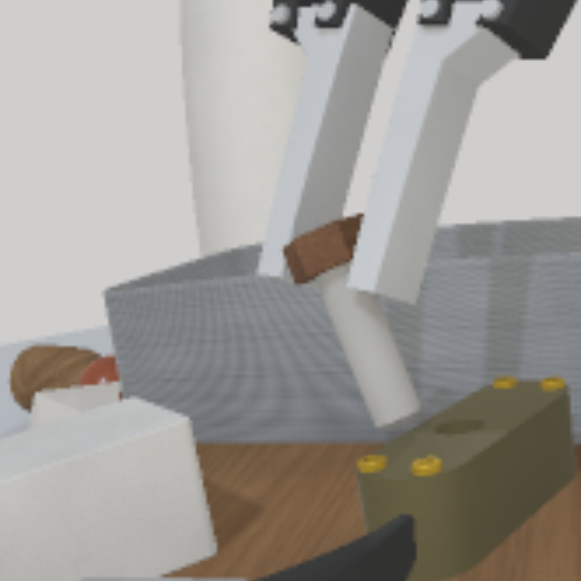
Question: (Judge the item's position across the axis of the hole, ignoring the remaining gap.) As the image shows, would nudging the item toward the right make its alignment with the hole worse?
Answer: No
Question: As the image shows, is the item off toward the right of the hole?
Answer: No
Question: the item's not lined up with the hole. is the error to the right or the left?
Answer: to the left
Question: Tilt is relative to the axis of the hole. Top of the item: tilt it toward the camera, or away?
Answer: Toward
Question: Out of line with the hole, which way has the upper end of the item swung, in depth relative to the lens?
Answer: Away from the lens
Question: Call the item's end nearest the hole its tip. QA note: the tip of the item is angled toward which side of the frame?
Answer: Right
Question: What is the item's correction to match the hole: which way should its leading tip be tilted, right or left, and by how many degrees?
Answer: Left, 15 degrees
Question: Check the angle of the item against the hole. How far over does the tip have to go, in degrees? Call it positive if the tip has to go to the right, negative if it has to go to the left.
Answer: -15°
